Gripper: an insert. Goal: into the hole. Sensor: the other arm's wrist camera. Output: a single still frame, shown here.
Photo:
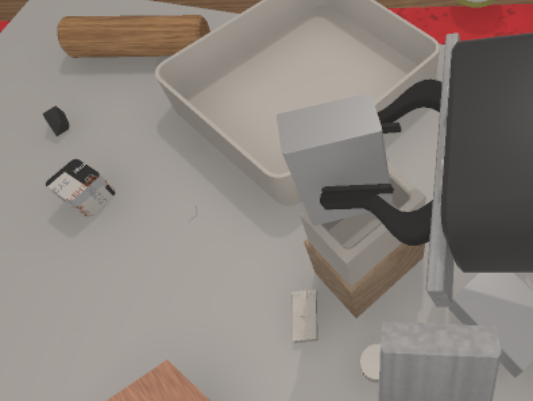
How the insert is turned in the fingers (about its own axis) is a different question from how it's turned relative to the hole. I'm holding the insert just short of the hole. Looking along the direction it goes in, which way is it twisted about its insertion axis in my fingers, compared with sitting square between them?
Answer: Counterclockwise

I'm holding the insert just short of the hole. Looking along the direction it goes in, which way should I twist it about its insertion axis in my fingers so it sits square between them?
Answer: Clockwise

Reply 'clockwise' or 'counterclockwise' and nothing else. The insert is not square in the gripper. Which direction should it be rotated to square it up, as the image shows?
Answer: clockwise

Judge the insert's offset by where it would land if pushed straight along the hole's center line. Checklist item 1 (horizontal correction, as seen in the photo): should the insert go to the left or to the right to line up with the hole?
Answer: Right

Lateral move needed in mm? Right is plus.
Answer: 6.4 mm

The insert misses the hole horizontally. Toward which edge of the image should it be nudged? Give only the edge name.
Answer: right

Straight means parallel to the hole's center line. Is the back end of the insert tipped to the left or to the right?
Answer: left

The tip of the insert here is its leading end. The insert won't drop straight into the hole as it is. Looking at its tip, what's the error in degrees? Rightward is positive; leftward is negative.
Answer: +4°

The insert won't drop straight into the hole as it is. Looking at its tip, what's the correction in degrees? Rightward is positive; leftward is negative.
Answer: -4°

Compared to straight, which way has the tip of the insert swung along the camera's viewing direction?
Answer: Toward the camera

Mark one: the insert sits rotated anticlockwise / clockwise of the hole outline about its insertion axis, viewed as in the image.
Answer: clockwise
